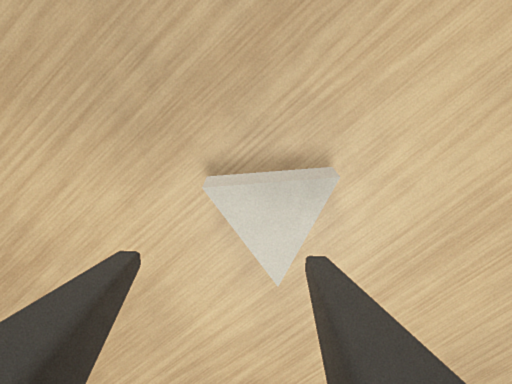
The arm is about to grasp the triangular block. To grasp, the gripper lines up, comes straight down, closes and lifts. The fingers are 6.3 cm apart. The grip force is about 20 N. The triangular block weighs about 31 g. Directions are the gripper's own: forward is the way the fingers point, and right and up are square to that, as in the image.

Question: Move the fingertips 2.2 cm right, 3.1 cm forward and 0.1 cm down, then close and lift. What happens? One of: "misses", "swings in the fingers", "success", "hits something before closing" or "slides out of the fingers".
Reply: misses

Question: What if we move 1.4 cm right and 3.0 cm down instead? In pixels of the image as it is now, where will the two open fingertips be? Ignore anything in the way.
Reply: (179, 322) and (332, 325)

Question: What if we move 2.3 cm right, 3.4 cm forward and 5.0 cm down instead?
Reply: (212, 310) and (331, 312)

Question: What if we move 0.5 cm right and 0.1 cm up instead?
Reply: (152, 256) and (317, 260)

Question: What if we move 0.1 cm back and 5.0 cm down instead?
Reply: (149, 362) and (296, 365)

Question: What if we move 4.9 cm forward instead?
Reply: (170, 209) and (292, 212)

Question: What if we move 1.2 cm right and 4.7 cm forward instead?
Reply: (192, 211) and (315, 214)

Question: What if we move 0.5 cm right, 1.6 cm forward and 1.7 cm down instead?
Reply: (166, 274) and (308, 278)
